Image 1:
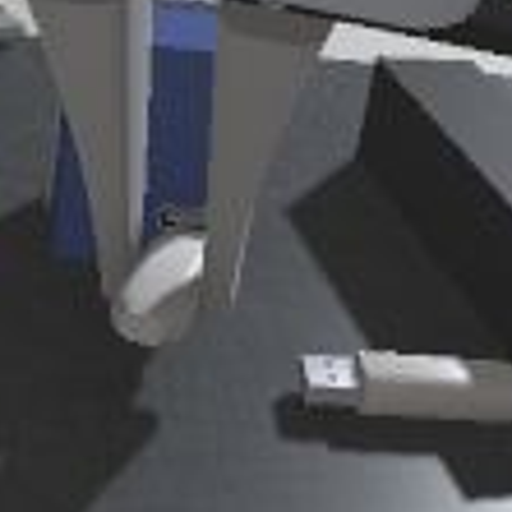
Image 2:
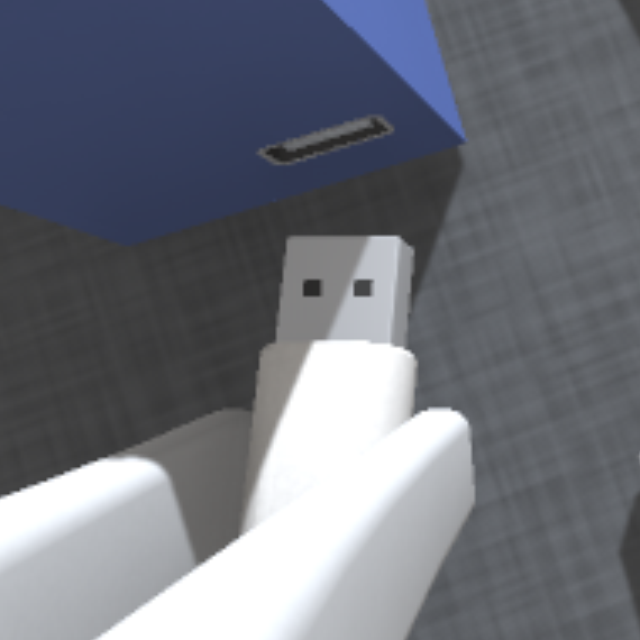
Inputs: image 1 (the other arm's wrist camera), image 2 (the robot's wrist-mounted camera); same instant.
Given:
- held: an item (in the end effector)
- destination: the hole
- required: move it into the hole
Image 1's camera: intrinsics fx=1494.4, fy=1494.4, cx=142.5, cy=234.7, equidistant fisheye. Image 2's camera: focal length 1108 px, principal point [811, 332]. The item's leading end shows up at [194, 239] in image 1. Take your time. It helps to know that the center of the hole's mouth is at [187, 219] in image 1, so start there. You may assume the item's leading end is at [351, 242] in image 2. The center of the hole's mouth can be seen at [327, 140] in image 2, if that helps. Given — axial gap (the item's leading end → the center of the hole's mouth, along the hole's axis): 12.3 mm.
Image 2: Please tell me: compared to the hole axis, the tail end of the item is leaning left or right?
left
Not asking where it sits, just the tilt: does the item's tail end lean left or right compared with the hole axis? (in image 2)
left
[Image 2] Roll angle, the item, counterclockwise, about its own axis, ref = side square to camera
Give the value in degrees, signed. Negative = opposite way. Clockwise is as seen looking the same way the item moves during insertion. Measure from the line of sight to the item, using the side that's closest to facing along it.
24
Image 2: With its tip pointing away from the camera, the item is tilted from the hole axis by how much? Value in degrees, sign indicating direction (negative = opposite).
1
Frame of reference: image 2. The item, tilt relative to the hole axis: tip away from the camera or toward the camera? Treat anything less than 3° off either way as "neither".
neither
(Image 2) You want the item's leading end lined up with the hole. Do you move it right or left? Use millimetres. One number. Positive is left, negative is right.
-0.4
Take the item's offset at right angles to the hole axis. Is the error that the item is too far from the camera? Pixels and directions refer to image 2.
No
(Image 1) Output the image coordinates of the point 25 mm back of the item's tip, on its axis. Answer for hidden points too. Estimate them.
[170, 278]
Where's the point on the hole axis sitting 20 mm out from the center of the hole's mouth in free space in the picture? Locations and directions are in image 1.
[196, 262]
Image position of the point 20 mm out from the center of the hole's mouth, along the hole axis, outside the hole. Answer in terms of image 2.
[375, 312]
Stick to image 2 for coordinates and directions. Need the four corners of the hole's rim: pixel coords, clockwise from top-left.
[261, 151], [373, 117], [390, 130], [282, 163]
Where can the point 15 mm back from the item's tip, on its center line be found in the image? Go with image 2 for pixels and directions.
[337, 379]
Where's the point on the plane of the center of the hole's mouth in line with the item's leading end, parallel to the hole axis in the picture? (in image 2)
[321, 136]
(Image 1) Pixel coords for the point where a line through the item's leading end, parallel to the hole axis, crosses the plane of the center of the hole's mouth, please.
[188, 213]
